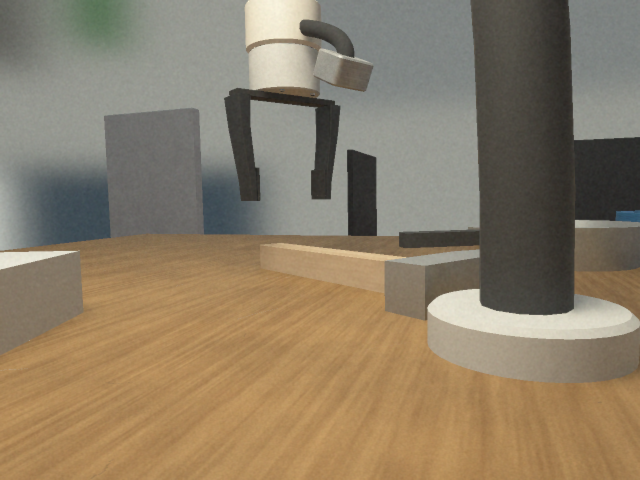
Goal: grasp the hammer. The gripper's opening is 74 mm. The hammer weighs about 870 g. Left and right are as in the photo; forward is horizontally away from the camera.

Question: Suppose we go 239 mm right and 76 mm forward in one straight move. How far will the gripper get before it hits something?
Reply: All the way
